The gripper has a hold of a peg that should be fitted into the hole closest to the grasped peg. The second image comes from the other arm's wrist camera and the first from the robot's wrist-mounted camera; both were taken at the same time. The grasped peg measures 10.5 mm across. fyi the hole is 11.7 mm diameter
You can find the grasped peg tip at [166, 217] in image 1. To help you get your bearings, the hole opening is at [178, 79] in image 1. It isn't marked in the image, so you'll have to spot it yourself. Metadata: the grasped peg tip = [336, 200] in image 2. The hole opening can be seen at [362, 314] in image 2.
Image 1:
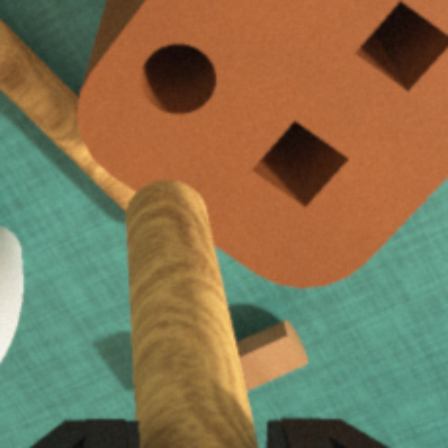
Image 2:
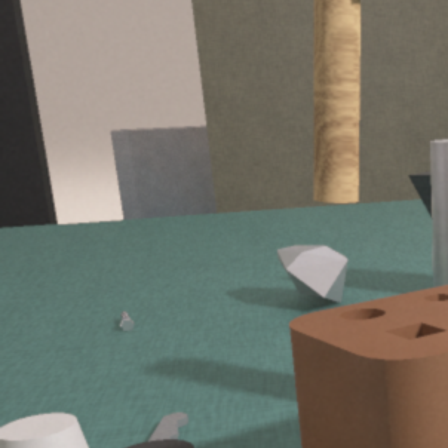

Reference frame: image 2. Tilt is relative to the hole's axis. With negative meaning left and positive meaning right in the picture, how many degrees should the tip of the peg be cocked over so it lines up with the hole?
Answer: 5°
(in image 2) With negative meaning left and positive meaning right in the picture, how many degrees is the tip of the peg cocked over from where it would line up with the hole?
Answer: -5°
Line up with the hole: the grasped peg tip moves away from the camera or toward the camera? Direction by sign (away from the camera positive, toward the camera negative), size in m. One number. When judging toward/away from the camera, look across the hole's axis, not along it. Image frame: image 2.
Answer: 0.0066
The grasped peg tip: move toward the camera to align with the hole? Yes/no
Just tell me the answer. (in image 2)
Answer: no
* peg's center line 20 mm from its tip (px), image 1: [177, 300]
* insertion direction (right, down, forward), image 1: [0.10, -0.32, 0.94]
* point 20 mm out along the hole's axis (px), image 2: [356, 236]
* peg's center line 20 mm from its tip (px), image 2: [336, 113]
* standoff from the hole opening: 0.0298 m
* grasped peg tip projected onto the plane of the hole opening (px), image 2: [346, 321]
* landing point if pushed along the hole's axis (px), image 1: [170, 125]
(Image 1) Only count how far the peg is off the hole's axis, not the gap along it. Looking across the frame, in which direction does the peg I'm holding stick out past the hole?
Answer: To the left.
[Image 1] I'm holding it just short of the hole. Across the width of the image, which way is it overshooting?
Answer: To the left.
